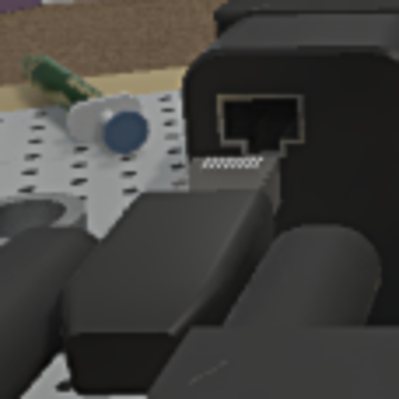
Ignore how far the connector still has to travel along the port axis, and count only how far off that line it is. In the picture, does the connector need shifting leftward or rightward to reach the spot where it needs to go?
It needs shifting leftward.

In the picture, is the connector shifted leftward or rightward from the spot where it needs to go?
It's shifted rightward.

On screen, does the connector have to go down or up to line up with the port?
Up

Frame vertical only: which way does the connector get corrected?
Toward the top
